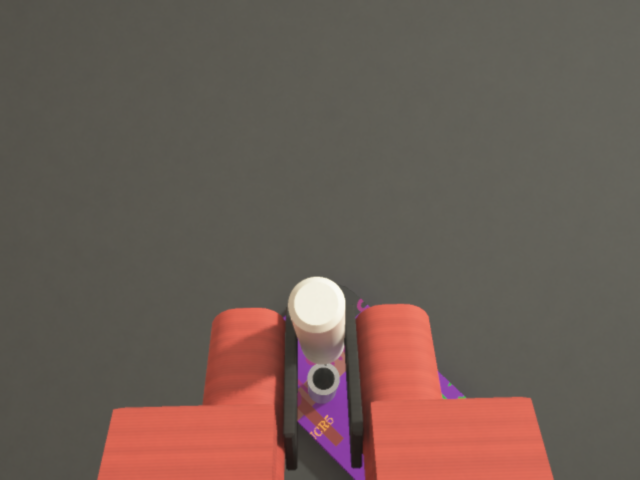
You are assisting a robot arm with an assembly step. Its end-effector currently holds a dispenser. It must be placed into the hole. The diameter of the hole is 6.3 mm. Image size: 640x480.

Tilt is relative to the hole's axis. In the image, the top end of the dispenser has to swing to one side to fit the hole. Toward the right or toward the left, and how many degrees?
Toward the right, 2°
